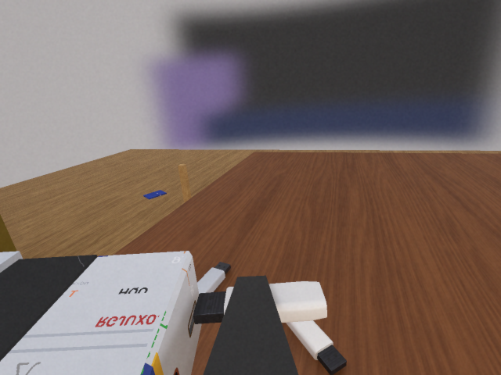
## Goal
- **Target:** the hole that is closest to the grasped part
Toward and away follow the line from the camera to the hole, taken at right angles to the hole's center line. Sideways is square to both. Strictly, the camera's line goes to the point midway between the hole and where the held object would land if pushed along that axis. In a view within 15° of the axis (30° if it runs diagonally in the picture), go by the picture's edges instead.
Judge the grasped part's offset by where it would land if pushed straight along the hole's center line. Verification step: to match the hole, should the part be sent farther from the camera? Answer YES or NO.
YES
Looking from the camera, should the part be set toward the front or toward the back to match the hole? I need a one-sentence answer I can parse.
It should be set toward the back.
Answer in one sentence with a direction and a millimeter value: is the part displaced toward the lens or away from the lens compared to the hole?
It is displaced 4 mm toward the lens.
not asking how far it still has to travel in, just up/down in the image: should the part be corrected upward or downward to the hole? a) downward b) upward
a
